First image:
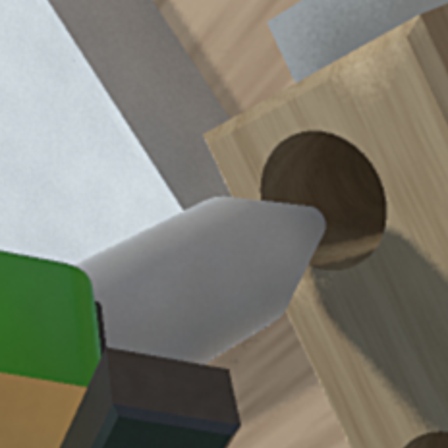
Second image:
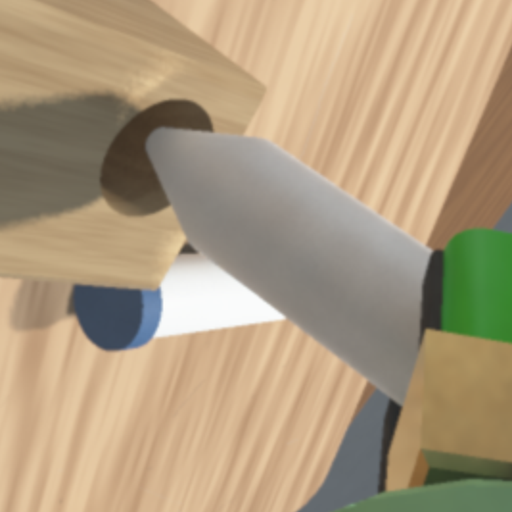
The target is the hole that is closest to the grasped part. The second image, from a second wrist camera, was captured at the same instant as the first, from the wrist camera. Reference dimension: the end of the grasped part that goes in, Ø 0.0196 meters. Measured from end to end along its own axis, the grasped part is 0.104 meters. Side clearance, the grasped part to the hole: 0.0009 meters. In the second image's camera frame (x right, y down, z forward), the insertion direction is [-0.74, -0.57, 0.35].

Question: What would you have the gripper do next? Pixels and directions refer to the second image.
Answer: Swing the grasped part's tail end 3° toward the bottom of the picture, pivoting on its tip. Move the grasped part 2.1 mm toward the bottom of the picture and 3.0 mm further from the camera. Then guide it straight in.
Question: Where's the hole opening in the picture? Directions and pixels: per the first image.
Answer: (321, 201)
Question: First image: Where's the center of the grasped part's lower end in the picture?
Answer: (311, 222)
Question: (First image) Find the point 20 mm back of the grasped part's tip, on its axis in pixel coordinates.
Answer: (225, 269)
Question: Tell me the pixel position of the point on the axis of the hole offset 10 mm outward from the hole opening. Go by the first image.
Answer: (281, 222)
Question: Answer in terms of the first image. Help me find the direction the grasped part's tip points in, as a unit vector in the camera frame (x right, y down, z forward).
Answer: [0.74, -0.39, 0.54]
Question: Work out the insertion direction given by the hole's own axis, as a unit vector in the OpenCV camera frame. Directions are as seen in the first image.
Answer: [0.72, -0.37, 0.59]
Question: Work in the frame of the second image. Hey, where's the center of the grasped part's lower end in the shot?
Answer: (158, 141)
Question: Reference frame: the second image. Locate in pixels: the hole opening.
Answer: (159, 159)
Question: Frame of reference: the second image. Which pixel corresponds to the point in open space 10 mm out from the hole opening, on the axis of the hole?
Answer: (199, 192)
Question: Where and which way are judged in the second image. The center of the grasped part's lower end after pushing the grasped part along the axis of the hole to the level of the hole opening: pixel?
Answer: (157, 140)
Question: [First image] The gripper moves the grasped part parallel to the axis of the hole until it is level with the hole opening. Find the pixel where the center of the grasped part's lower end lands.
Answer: (312, 221)
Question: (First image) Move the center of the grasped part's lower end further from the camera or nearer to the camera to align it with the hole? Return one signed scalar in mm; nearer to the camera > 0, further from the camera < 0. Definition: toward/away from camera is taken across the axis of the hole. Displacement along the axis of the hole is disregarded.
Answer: 3.0
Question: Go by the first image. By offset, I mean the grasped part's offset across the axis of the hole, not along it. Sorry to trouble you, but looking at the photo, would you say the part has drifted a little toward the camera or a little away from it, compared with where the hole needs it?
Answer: away
